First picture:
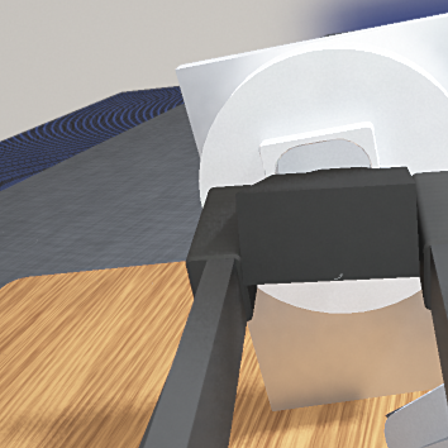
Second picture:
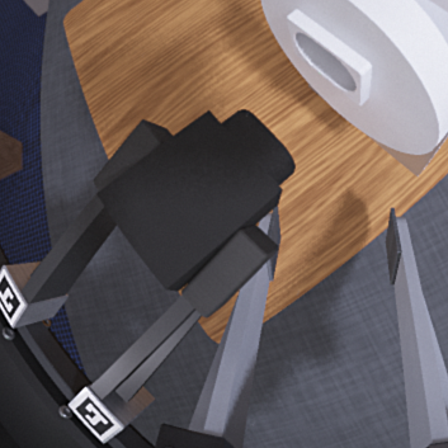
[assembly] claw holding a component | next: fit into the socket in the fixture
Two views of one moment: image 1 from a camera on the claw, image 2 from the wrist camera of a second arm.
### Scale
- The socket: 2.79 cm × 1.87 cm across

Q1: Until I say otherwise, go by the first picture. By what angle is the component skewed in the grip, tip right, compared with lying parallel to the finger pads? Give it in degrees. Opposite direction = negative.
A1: 2.0
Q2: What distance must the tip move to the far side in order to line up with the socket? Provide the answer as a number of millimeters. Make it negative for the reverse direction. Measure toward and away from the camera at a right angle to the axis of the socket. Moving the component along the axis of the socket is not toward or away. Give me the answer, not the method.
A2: 5.0
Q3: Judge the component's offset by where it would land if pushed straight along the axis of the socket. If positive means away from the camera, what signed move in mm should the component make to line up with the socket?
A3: +5.0 mm
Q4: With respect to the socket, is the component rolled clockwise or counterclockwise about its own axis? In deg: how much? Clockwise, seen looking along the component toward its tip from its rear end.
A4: 6.5 degrees clockwise
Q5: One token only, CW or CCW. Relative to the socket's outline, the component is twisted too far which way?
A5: CW
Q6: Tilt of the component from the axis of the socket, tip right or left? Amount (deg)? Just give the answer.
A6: 3.5 degrees right
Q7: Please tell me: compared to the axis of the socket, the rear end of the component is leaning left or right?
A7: left
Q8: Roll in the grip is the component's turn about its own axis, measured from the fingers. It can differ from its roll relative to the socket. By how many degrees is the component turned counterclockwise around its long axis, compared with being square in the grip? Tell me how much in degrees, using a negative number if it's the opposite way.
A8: -0.5
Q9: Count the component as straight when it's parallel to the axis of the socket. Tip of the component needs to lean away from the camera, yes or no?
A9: No
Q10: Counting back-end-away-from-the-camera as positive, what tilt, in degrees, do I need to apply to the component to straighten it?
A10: 14.2 degrees
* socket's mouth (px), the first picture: (322, 174)
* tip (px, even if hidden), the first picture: (343, 200)
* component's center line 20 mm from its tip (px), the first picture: (338, 212)
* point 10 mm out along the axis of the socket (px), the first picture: (321, 186)
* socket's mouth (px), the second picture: (323, 62)
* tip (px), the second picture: (267, 140)
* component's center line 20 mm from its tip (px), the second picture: (215, 182)
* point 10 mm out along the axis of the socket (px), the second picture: (302, 82)
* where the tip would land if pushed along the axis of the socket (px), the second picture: (339, 70)
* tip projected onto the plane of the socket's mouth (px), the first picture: (345, 160)
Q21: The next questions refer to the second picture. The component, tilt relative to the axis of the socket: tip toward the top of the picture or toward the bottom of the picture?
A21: down
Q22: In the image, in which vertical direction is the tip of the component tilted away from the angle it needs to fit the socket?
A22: Down
